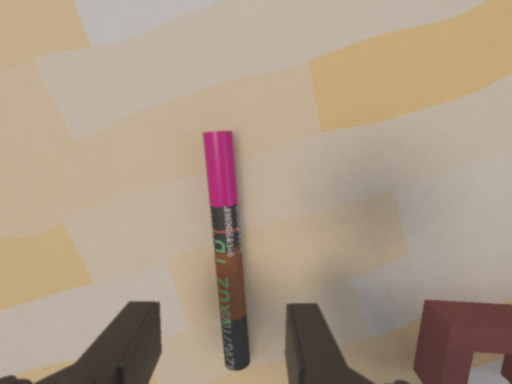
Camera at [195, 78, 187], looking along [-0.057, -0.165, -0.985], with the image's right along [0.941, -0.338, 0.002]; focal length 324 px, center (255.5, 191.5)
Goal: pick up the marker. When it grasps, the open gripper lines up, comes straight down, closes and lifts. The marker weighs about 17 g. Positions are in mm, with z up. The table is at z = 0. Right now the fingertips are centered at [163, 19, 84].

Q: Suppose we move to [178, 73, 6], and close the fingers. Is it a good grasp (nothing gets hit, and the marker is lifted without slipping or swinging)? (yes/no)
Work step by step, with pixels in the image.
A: Open fingertips: [189, 153] and [267, 154]
Their height above the table: 6 mm
Way in: clear.
The fingers overlap it by 10 mm from their tips.
Width at the pads: 16 mm
Once gripped, the pads press on it head-on.
Weight: about 17 g
Center of mass: [228, 253], 58 mm horizontally from the middle of where it's gripped
The pads can hold that.
Answer: yes
